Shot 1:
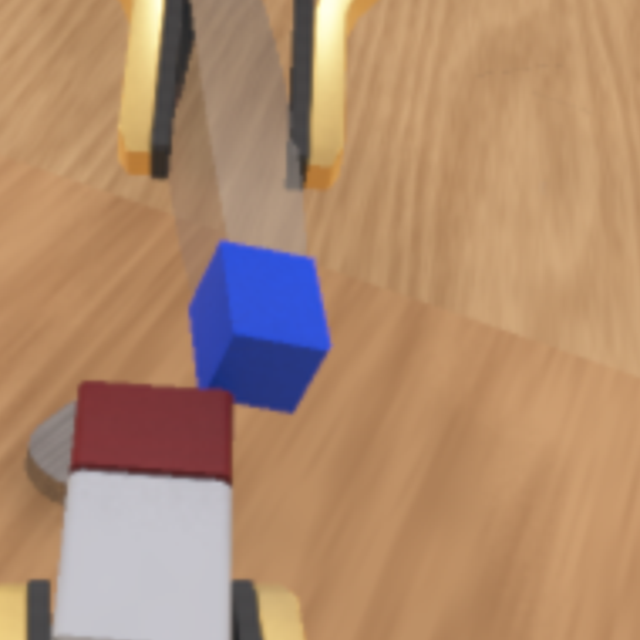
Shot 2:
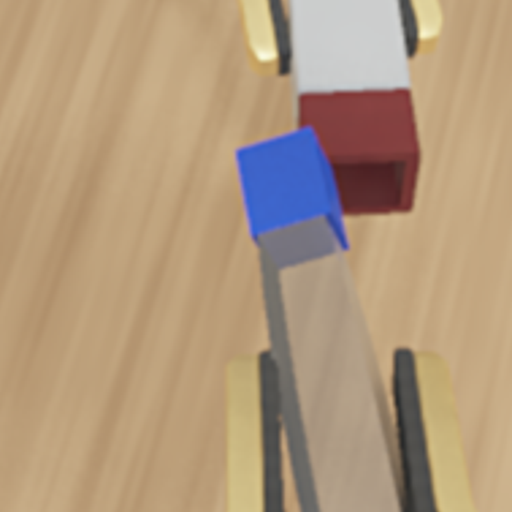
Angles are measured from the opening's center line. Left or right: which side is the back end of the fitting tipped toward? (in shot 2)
Right
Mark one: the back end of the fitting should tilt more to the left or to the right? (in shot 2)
left
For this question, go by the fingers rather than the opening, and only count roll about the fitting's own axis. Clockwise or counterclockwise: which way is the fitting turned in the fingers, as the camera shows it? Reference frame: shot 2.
counterclockwise
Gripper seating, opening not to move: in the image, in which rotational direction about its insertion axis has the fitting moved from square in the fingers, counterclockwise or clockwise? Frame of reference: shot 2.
Counterclockwise
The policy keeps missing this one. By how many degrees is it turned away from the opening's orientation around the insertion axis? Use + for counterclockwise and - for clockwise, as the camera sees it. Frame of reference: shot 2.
16°
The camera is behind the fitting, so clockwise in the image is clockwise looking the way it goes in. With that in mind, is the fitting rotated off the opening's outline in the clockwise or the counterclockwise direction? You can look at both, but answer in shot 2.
It's rotated off in the counterclockwise direction.
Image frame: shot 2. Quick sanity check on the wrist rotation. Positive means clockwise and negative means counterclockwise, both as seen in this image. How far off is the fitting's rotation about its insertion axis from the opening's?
-16°
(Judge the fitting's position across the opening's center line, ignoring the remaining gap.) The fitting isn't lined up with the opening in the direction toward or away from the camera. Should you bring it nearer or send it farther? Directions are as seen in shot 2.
Farther
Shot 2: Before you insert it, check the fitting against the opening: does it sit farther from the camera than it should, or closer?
Closer
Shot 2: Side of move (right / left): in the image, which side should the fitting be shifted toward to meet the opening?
Right
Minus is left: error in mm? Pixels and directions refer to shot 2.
-8.5 mm
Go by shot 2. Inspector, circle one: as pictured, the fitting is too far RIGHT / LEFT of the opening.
Left
